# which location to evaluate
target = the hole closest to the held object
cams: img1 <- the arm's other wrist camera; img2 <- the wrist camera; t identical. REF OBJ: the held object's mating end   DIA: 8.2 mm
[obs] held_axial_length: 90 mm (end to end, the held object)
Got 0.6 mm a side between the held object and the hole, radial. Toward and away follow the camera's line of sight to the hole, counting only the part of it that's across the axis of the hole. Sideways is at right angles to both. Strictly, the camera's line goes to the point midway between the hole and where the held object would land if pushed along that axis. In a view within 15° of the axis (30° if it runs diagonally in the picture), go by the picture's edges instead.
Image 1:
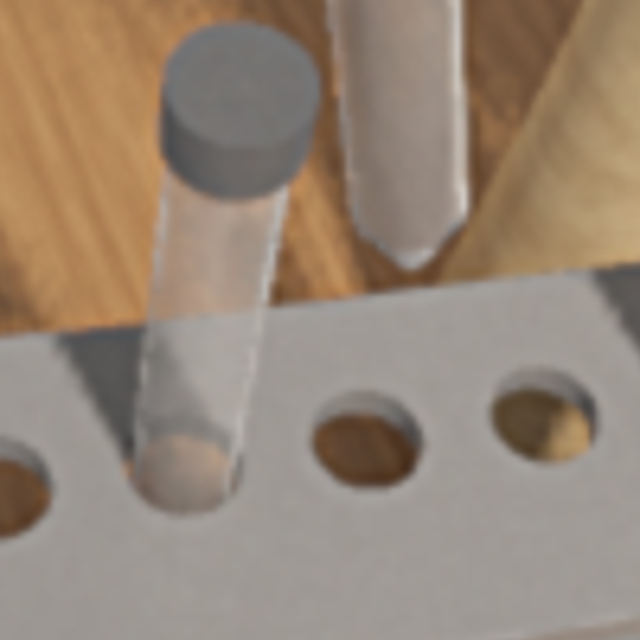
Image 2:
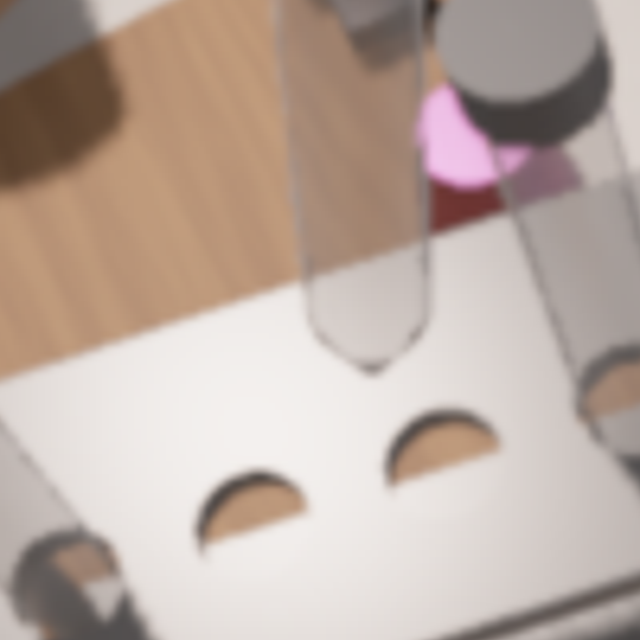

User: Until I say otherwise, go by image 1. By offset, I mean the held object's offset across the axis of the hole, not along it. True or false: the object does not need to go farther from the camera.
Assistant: True
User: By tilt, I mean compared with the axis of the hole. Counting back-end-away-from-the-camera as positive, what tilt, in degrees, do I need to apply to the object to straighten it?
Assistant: 6 degrees
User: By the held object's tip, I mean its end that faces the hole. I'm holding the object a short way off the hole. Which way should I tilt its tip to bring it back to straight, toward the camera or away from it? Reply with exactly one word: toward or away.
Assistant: toward
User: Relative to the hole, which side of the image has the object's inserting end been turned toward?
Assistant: Right
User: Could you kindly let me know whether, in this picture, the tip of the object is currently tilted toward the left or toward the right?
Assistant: The tip is tilted toward the right.
